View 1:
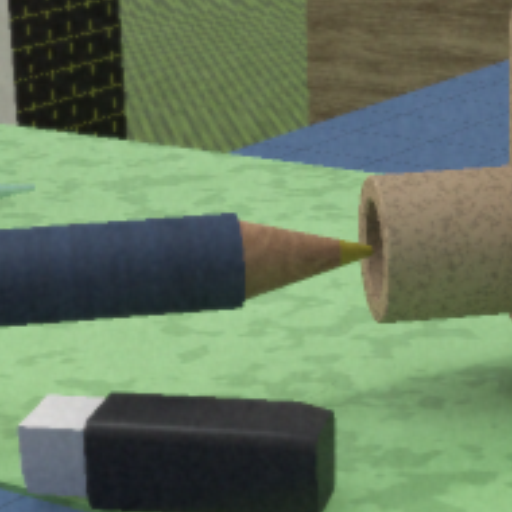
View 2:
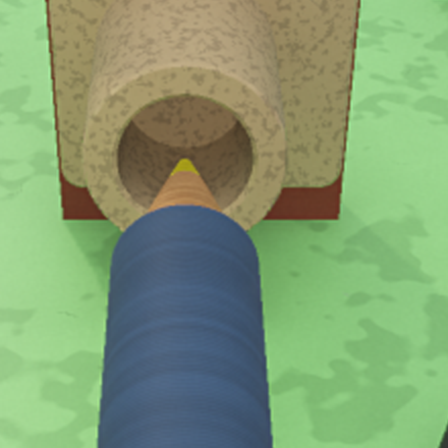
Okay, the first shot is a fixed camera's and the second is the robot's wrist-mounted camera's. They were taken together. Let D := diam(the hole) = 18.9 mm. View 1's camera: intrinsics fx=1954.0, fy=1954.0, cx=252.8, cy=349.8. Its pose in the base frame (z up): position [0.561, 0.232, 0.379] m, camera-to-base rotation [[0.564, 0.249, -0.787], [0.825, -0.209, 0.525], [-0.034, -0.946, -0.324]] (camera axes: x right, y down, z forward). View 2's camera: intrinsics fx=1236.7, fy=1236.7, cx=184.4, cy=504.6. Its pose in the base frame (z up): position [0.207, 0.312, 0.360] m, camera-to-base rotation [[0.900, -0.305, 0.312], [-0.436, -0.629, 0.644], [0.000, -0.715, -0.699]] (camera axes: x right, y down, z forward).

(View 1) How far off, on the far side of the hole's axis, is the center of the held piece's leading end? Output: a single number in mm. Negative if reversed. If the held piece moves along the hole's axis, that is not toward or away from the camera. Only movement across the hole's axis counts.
0

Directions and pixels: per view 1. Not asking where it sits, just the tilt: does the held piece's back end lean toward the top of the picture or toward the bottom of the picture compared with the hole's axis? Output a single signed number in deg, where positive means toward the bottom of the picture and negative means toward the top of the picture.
0.0

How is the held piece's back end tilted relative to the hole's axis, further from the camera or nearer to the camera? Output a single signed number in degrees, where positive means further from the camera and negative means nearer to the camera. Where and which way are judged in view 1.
0.0
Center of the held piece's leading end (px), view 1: (371, 250)
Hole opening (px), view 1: (372, 249)
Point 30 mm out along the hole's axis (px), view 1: (217, 261)
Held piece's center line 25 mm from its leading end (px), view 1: (242, 260)
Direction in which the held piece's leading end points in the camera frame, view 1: [0.99, -0.08, 0.13]
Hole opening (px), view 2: (185, 163)
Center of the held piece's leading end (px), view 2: (184, 164)
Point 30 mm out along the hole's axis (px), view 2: (185, 288)
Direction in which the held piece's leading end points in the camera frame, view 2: [0.00, -0.70, 0.72]
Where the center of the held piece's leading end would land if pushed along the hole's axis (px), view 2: (184, 164)
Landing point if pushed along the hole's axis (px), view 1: (372, 250)

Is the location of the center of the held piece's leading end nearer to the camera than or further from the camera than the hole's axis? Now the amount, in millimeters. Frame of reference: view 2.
0 mm
